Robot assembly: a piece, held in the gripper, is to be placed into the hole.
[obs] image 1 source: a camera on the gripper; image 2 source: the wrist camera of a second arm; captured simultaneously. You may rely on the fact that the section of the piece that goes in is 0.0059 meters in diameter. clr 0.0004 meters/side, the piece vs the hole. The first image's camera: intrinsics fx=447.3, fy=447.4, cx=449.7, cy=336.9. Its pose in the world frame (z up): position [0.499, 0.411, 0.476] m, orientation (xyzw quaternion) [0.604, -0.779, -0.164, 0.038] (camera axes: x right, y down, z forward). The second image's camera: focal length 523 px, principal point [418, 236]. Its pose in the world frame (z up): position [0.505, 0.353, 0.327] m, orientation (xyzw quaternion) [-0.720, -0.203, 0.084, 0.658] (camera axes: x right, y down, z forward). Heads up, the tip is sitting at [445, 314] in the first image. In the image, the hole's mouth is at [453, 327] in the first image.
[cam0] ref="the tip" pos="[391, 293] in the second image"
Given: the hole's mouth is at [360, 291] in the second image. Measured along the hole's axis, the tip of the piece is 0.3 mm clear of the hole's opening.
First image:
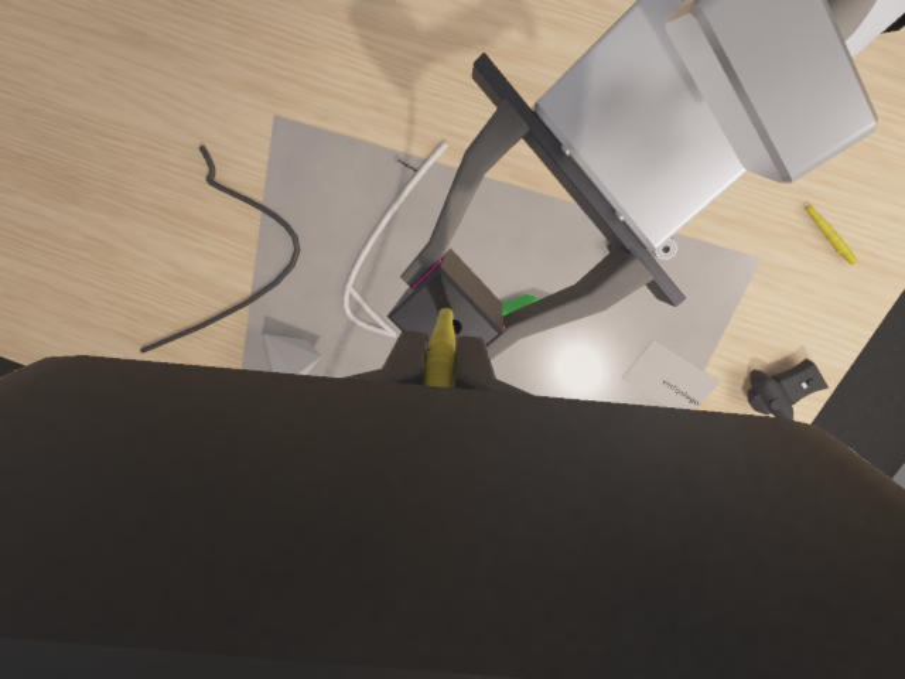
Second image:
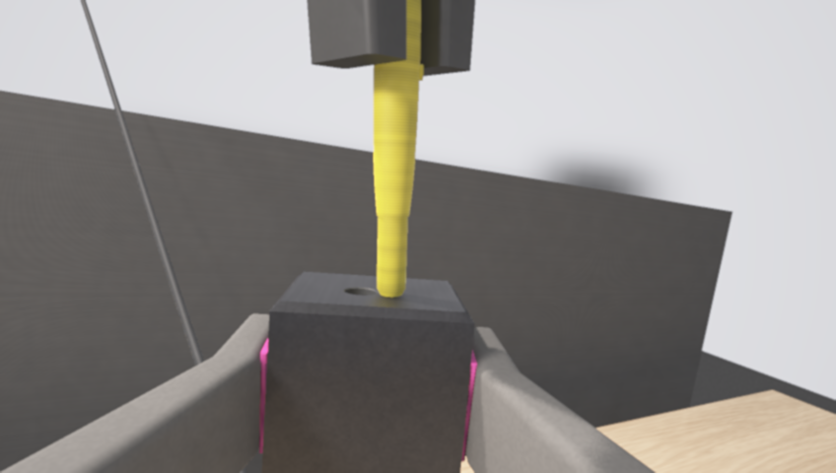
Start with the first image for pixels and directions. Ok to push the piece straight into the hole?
No. Swing the piece's tail end 3.9° left, pivoting on its tip. Shift the piece 4.6 mm right and 4.6 mm away from the camera. Then push it straight in.
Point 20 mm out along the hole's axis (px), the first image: [448, 345]
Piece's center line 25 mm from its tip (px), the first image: [443, 335]
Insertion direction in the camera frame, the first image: [0.10, -0.35, 0.93]
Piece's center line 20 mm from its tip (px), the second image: [393, 196]
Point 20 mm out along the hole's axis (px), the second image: [367, 195]
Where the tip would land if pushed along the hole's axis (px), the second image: [391, 295]
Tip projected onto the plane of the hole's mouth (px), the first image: [446, 313]
